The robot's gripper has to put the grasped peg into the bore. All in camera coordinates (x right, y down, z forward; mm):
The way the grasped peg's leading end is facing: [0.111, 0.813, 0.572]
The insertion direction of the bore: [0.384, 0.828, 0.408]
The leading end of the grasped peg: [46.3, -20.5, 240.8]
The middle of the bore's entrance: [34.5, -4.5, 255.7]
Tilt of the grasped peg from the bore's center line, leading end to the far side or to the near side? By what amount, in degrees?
far side, 9°

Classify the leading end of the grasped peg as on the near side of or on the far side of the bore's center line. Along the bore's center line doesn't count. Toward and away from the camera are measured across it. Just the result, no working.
near side

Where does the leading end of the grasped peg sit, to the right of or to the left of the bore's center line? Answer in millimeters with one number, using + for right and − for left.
18.9

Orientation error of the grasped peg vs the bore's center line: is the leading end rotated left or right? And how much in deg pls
left, 16°
